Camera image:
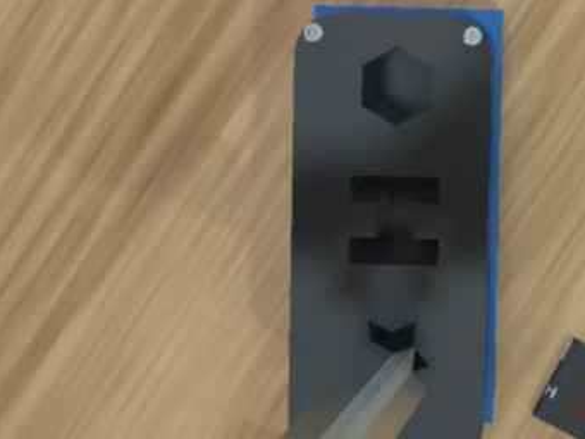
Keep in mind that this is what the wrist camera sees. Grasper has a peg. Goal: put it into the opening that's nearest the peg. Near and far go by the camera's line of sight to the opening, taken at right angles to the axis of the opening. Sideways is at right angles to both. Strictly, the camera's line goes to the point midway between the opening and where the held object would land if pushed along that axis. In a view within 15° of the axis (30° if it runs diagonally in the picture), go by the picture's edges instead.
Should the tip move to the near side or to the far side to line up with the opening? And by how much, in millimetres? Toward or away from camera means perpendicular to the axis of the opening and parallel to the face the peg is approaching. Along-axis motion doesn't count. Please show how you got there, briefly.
Tip at (392, 374), opening at (391, 353)
Gap along the axis ≈ 3.7 mm
Pushed straight in, it lands at (395, 368)
Its miss has a component of 12.2 px to the far side
Scale that way ≈ 3.51 px/mm
Offset = 12.2 / 3.51 = 3.5 mm
Answer: near side, 3.5 mm

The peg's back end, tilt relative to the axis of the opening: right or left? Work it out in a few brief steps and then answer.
Tip at (392, 374)
20 mm back along its center line: (359, 415)
If it were straight, that would be at (378, 417)
The difference has a component of 18.0 px left
At about 4.03 px/mm, that's 18.0 / 4.03 = 4.5 mm
Its back end leans asin(4.5 / 20) = 13° that way, so its tip points right
Answer: left

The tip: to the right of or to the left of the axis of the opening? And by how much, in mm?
right, 2.4 mm
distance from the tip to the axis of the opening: 4.2 mm
